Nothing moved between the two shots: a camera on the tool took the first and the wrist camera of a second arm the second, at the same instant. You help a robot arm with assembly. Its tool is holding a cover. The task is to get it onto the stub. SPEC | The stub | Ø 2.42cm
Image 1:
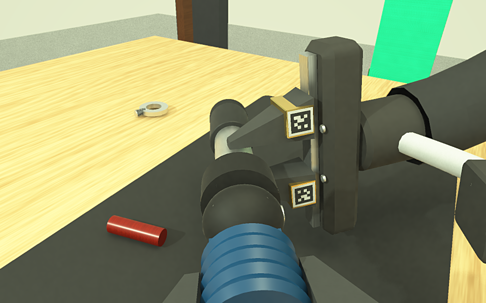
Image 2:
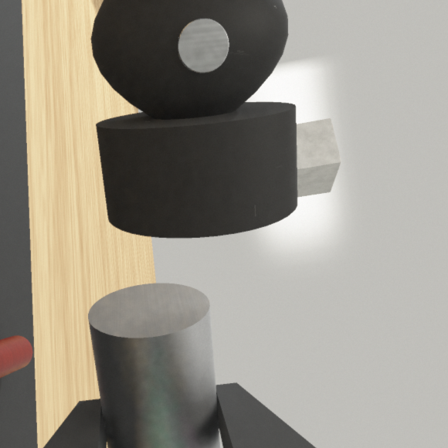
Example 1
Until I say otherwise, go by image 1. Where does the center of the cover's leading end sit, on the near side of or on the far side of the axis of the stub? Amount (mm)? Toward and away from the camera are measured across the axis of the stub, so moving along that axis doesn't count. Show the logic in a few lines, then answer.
Image 1: leading end at (237, 184), stub at (237, 184)
Image 2: leading end at (200, 208), stub at (148, 307)
Let g be the gap along the axis, d the offset away from image 1's camera, and s the offset to the right in image 1
s ≈ 0.0 mm
In image 1 it looks -0.2 mm out along the axis: 0.52 g + 0.86 d = -0.2
In image 2 it looks 17.2 mm out along the axis: 0.9 g - 0.43 s = 17.2
Solving: g = 19.1 mm, d = -11.8 mm
Final answer: near side, 11.8 mm
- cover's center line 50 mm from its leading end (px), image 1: (248, 256)
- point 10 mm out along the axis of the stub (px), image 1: (239, 194)
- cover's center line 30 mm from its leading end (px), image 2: (188, 39)
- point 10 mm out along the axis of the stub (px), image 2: (143, 260)
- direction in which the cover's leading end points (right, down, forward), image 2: [0.10, 0.95, 0.30]
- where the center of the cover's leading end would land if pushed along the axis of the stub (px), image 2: (207, 300)
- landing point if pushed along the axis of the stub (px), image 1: (235, 165)

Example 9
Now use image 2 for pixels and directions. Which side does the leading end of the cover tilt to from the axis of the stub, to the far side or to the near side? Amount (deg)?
0°
